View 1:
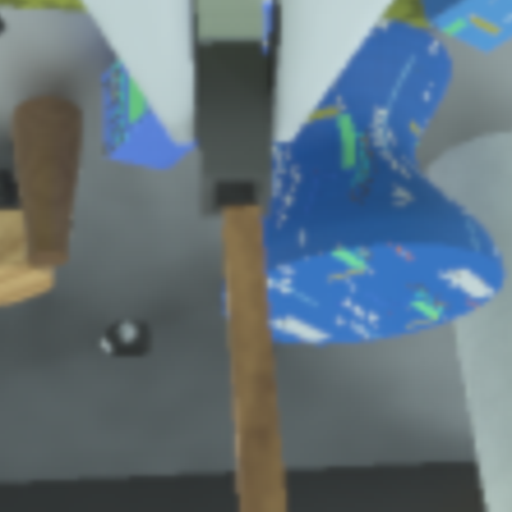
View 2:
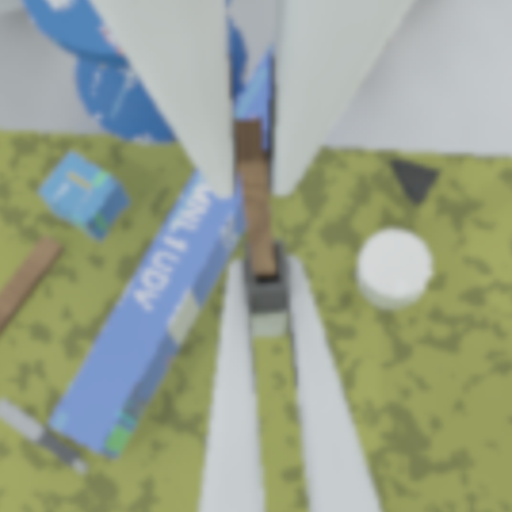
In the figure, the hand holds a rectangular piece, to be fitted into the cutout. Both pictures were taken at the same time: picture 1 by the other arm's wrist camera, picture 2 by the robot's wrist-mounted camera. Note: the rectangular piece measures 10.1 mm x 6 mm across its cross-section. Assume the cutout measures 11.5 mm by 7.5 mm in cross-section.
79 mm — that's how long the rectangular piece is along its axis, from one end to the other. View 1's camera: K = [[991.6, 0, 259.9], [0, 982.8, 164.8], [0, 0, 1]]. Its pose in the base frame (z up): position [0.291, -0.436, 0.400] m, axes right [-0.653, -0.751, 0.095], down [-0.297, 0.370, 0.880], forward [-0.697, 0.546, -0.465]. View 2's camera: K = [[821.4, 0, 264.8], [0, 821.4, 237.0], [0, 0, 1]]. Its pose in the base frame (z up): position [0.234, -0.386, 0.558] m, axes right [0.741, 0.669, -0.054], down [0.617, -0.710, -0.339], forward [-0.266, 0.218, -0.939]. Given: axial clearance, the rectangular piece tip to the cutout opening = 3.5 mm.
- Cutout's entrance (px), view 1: (236, 197)
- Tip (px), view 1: (240, 219)
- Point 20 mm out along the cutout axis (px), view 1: (240, 308)
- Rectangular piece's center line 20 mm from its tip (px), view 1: (249, 330)
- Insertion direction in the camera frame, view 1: [-0.04, -0.88, 0.47]
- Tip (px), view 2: (263, 256)
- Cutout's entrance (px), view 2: (266, 264)
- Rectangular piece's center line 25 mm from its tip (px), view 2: (260, 228)
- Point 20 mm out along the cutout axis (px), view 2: (266, 242)
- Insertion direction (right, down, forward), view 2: [0.00, 0.34, 0.94]
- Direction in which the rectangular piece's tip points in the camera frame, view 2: [0.03, 0.32, 0.95]
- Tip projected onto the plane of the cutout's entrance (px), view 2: (263, 260)
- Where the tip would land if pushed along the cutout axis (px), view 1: (240, 200)
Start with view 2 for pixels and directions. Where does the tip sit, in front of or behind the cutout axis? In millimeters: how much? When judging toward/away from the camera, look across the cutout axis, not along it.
1.3 mm behind
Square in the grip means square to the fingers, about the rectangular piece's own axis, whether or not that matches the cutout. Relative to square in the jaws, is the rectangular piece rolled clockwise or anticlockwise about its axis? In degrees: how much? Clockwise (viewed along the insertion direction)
Unclear from this view: somewhere between 24° clockwise and 4° anticlockwise. I'd look again from closer, or from another side.
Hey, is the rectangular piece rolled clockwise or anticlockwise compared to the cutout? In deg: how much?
Hard to tell from this view: probably between 22° clockwise and 6° anticlockwise. I'd look again from closer, or from another side.
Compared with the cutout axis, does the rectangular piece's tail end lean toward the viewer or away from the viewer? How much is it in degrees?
1° toward
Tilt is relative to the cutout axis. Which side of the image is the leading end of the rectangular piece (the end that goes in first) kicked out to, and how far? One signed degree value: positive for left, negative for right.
-2°
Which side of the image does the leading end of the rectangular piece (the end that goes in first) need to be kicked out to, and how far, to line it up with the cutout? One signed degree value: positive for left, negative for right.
2°
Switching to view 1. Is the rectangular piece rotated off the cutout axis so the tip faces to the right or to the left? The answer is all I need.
Left
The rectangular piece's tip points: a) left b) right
a
